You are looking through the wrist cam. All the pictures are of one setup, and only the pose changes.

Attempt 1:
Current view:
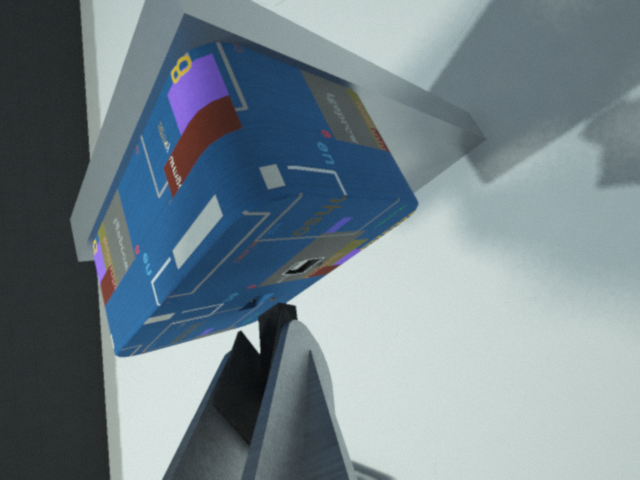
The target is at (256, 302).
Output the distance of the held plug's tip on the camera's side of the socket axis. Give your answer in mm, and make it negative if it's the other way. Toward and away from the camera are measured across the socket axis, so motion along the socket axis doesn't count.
1.0
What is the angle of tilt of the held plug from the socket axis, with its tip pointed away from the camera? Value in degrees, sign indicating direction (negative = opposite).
13.0
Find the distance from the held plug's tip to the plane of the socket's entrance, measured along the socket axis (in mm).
4.8

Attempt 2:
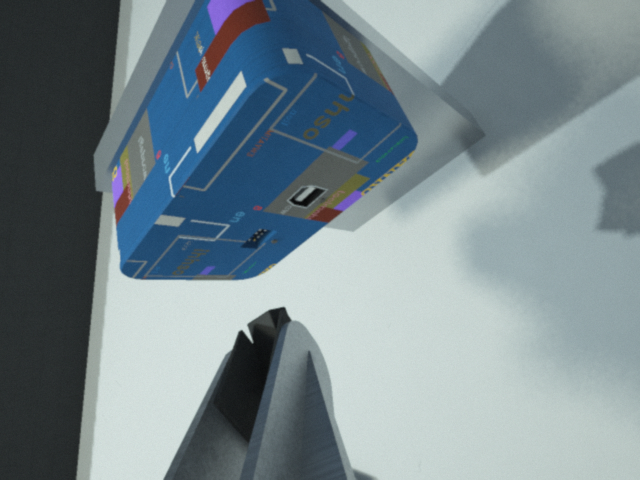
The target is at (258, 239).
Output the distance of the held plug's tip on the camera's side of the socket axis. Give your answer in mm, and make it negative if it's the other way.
-0.8
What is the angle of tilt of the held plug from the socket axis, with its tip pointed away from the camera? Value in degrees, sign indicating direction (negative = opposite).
-4.8
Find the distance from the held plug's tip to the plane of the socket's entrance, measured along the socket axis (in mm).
23.4

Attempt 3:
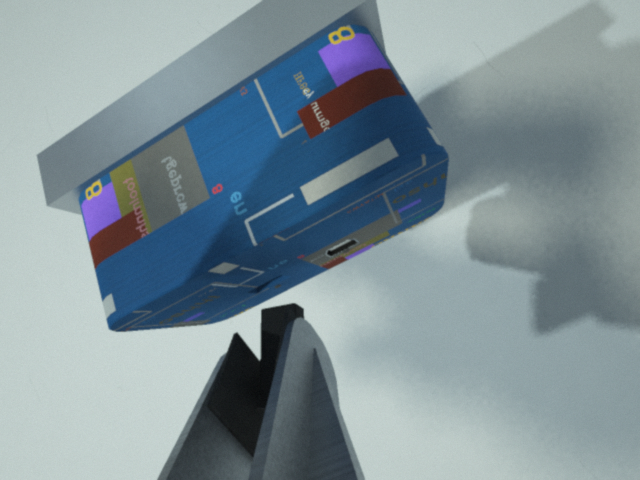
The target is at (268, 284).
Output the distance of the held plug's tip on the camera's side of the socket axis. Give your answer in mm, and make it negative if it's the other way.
-3.1
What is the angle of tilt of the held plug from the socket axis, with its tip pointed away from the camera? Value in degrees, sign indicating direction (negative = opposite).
9.3
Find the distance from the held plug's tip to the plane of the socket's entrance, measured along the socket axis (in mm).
7.4

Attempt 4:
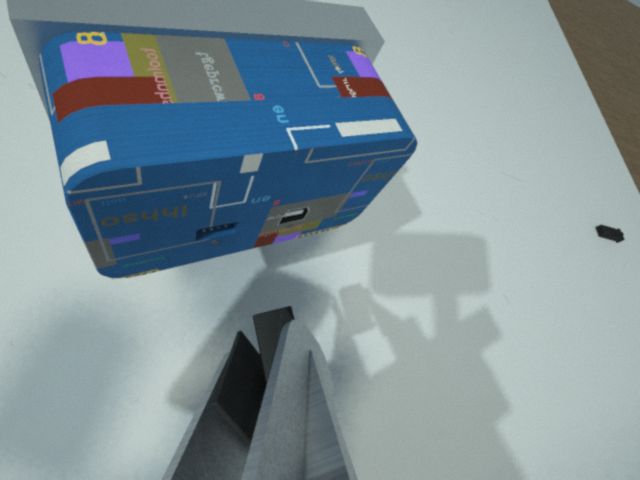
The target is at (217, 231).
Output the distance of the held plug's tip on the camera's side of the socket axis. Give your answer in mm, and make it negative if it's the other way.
-11.4
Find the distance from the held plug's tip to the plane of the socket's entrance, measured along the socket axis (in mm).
23.9

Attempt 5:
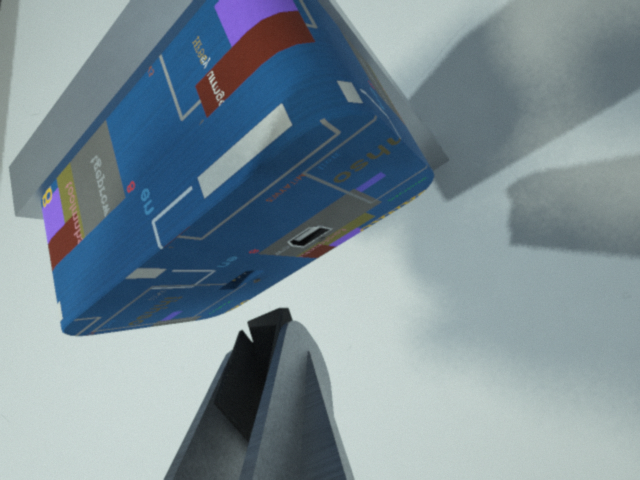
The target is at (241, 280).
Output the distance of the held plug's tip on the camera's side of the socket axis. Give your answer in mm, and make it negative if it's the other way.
-9.7
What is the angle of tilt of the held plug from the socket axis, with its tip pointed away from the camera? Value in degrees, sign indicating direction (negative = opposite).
-2.3
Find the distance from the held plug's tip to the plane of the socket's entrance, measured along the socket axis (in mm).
9.1
